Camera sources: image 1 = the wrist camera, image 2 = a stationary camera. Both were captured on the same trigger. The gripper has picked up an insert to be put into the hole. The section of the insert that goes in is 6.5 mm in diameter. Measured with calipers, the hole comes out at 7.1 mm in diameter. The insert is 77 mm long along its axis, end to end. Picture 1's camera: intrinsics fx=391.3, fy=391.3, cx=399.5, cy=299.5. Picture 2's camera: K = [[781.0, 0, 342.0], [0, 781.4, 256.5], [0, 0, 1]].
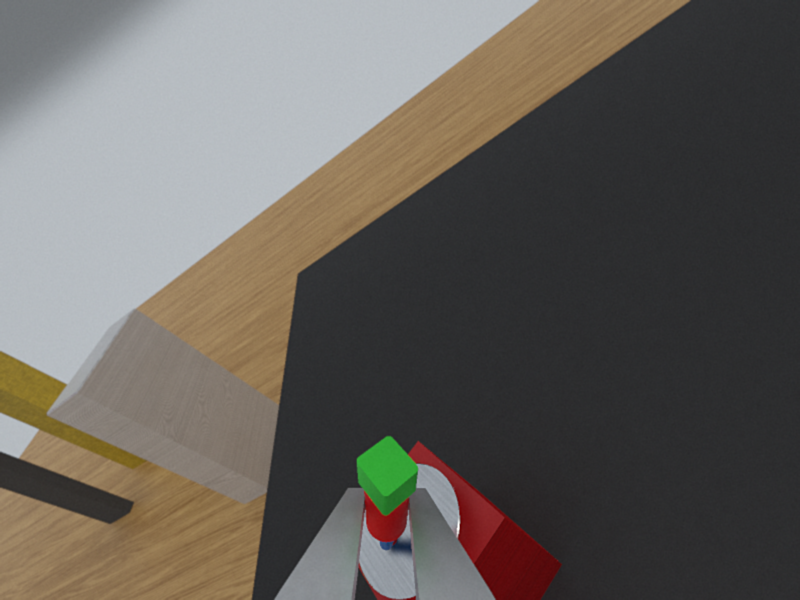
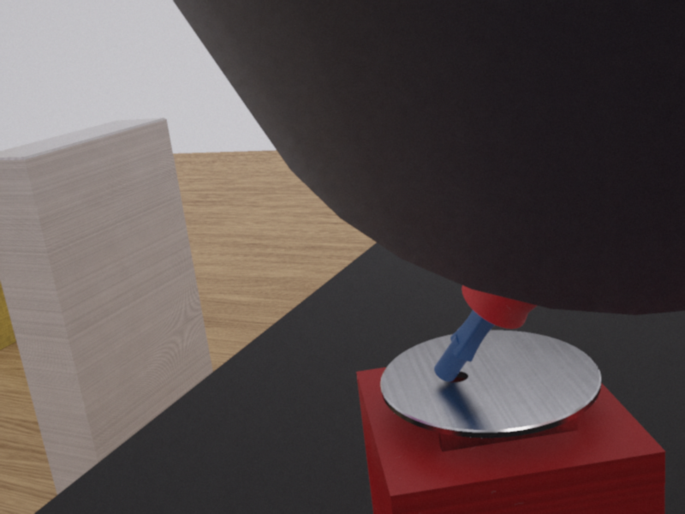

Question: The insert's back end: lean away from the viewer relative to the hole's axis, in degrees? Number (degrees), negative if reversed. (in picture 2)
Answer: -17
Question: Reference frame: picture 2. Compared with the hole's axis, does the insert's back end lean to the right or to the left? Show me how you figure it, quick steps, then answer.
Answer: Tip at (443, 373)
20 mm back along its center line: (478, 324)
If it were straight, that would be at (438, 307)
The difference has a component of 38.1 px to the right
At about 3.71 px/mm, that's 38.1 / 3.71 = 10.3 mm
Its back end leans asin(10.3 / 20) = 31° that way, so its tip points to the left
Answer: right
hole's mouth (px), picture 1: (392, 537)
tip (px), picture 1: (386, 543)
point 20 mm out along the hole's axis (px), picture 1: (368, 525)
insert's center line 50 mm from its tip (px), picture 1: (386, 497)
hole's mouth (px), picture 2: (455, 376)
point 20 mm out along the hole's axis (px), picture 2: (450, 311)
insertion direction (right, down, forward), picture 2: [0.11, 0.95, 0.31]
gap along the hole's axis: 1.9 mm
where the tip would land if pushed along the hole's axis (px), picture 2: (444, 379)
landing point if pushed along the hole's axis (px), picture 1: (388, 544)
